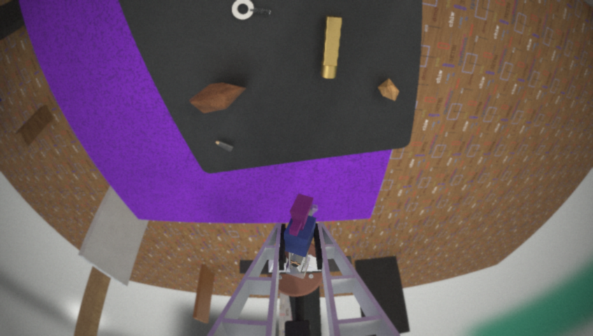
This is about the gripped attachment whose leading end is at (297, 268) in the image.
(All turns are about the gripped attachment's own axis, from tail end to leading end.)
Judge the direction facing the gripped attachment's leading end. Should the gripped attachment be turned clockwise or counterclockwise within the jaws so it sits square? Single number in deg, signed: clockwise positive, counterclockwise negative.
20

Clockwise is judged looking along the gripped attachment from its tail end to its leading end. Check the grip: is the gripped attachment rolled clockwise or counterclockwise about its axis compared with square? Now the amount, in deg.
20 degrees clockwise
